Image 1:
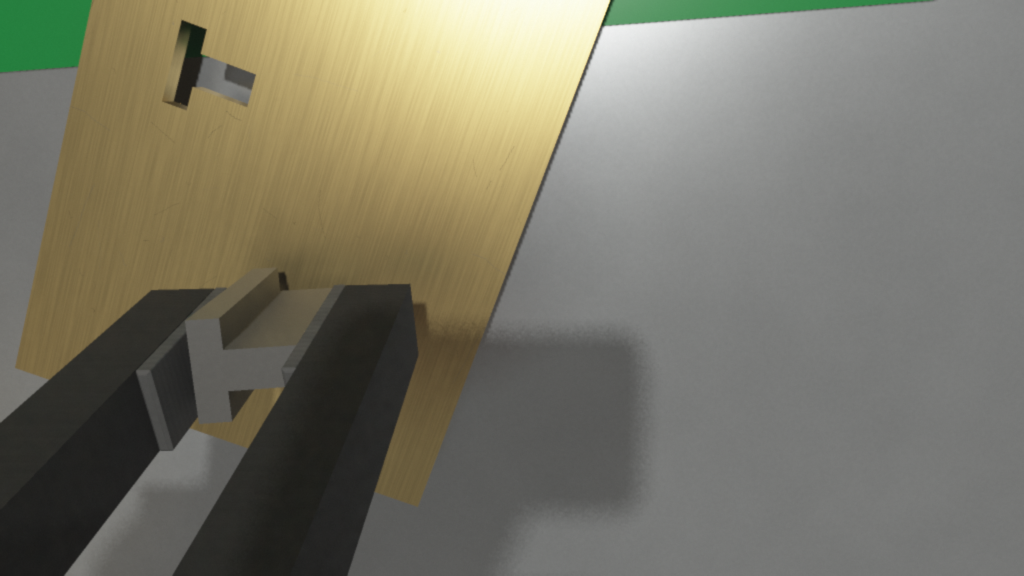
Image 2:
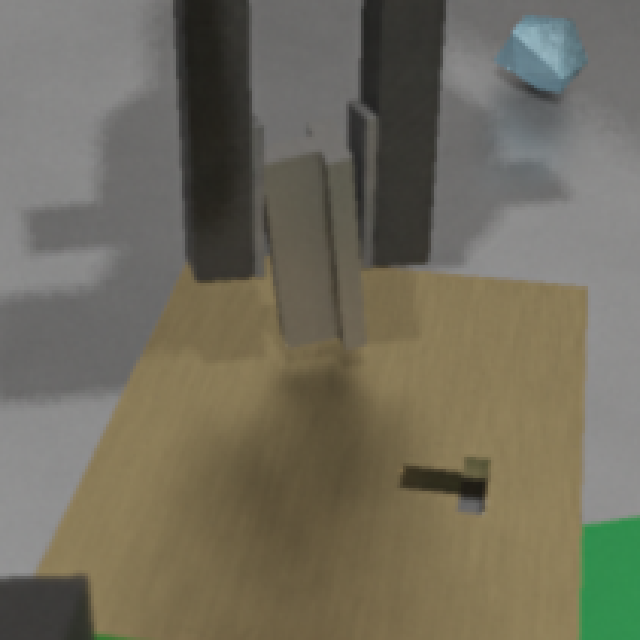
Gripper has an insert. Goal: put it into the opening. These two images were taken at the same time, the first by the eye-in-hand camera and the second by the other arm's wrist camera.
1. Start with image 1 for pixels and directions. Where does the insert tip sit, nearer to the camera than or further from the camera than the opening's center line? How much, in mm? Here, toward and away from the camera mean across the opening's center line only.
nearer, 0.3 mm

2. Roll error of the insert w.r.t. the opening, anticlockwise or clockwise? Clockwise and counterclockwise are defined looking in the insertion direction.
anticlockwise

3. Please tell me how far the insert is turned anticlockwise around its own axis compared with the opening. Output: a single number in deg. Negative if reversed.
22.6

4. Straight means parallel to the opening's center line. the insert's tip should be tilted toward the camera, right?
yes

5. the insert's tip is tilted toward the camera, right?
no
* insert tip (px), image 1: [297, 305]
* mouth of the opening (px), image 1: [211, 76]
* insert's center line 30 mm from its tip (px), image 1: [260, 353]
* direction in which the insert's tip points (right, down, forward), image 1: [-0.10, -0.20, 0.97]
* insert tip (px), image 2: [320, 332]
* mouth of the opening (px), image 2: [444, 481]
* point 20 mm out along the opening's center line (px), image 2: [457, 381]
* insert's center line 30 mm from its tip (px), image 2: [303, 187]
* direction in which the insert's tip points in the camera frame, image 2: [0.15, 0.66, 0.74]
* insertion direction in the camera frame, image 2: [0.02, 0.71, 0.70]
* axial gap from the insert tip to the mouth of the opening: 4.9 mm
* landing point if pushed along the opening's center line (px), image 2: [319, 354]
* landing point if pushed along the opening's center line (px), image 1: [305, 298]
